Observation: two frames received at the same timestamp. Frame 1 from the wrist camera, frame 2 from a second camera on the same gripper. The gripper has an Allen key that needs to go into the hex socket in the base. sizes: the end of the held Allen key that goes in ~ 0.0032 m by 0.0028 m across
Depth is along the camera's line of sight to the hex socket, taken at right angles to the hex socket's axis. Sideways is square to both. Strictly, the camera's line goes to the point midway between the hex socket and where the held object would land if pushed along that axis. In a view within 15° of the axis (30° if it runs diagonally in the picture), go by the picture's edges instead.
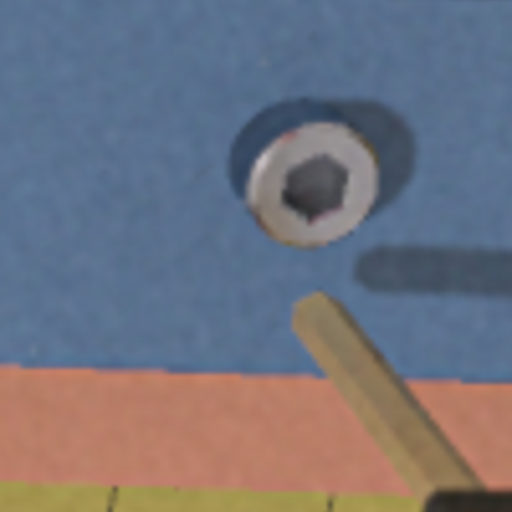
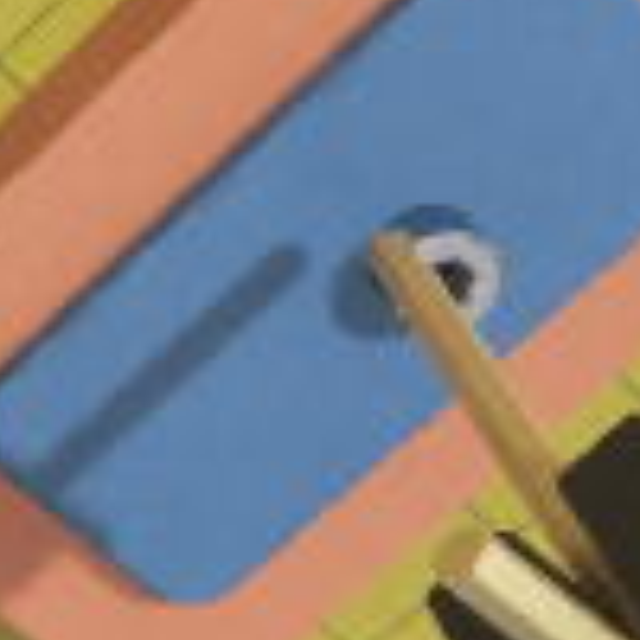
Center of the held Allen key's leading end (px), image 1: (315, 313)
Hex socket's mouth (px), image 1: (316, 188)
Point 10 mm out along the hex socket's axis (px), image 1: (368, 252)
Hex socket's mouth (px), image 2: (446, 287)
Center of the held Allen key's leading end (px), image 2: (388, 248)
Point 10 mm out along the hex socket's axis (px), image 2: (497, 355)
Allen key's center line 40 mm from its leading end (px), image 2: (610, 580)
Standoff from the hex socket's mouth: 2.6 mm
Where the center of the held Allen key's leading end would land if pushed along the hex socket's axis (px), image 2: (376, 231)
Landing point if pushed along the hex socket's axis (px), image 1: (302, 296)
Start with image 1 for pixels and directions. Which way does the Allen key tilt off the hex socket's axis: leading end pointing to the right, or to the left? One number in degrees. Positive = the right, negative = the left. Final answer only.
-0.9
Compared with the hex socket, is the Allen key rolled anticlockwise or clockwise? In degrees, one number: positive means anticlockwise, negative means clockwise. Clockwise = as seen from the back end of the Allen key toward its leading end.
2.2
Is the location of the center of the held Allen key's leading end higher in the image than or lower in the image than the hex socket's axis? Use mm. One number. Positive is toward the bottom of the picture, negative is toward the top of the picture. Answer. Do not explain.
6.9
